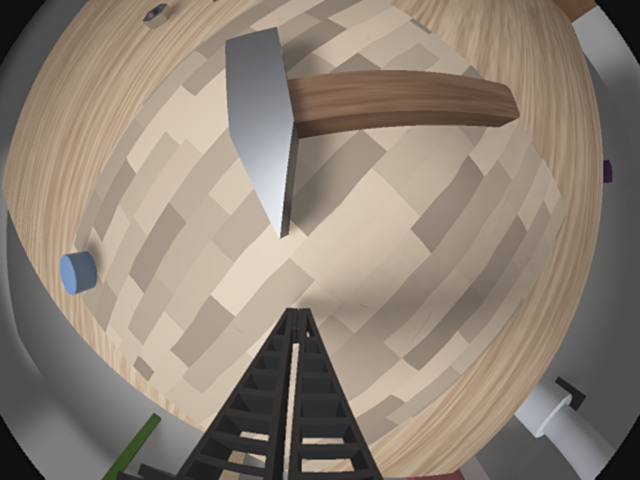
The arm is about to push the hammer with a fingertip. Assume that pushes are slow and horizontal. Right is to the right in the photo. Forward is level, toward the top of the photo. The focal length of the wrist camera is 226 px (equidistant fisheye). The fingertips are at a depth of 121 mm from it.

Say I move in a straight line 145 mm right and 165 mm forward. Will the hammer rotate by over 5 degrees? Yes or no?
Yes

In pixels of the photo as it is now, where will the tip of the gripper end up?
(492, 82)

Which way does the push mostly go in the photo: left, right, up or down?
up

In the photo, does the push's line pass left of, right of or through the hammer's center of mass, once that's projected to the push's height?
Right of it

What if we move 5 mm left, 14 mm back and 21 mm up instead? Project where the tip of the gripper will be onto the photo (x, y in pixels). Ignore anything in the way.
(285, 357)
